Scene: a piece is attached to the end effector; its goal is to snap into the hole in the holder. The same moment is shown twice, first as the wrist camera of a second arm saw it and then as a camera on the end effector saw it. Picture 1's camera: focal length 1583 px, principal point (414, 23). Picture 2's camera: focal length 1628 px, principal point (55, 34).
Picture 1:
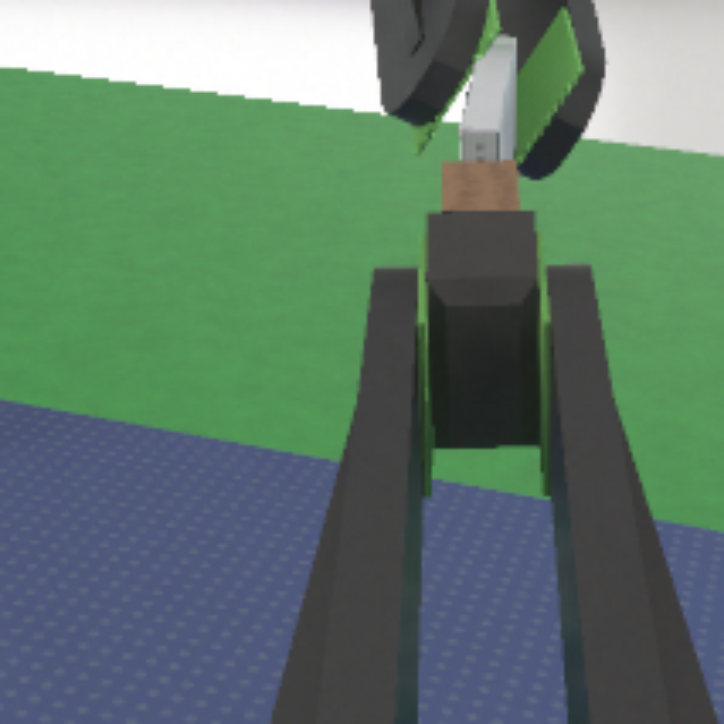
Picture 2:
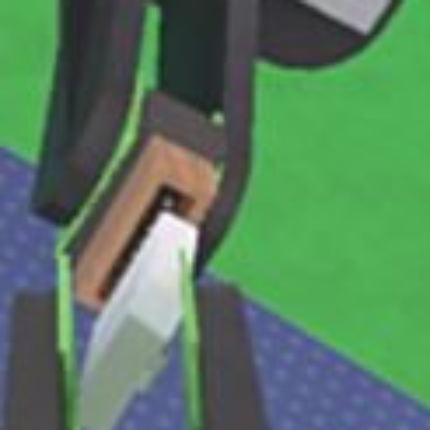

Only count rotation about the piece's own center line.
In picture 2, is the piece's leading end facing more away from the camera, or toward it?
away
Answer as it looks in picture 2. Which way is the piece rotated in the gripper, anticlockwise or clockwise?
clockwise
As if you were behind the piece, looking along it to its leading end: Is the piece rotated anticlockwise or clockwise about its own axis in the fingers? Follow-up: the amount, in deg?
clockwise, 32 degrees
